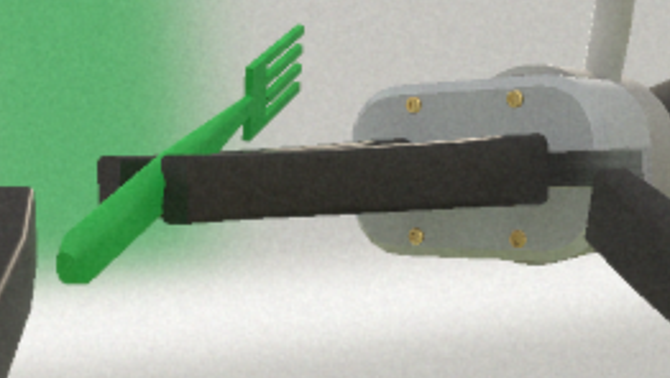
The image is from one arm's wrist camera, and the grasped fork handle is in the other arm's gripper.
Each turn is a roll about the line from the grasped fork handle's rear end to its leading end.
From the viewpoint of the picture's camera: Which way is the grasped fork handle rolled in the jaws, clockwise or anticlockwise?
clockwise
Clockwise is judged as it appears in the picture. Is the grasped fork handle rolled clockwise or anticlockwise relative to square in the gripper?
clockwise
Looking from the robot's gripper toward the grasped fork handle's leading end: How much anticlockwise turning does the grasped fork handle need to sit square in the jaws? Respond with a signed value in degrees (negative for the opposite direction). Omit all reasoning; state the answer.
-19.6
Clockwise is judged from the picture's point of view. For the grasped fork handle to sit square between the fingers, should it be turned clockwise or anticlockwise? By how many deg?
19.6° anticlockwise
